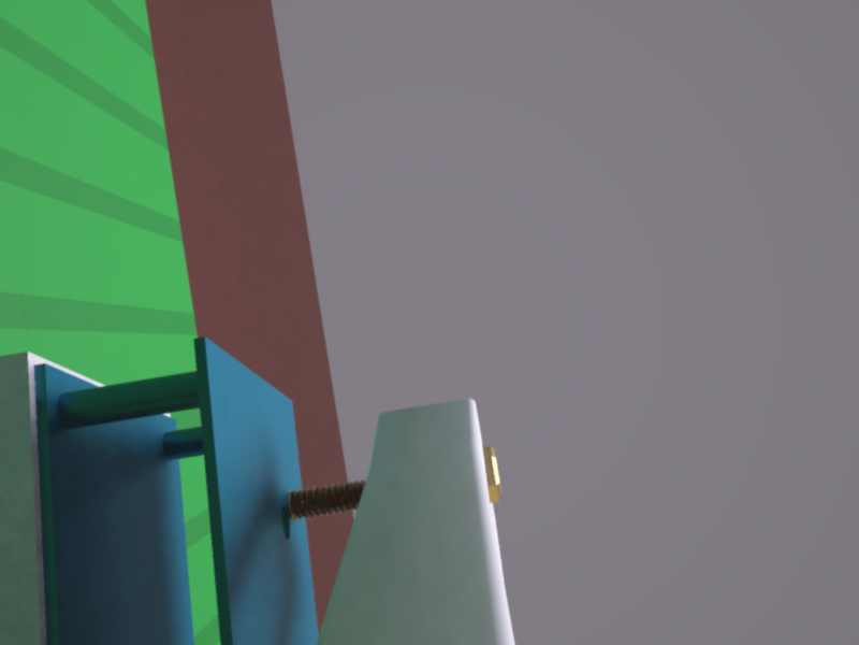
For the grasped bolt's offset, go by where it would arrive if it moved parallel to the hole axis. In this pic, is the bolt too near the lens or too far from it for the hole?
Too far
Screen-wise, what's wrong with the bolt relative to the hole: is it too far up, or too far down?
It's too far up on the screen.
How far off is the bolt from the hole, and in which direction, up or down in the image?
2.5 mm up
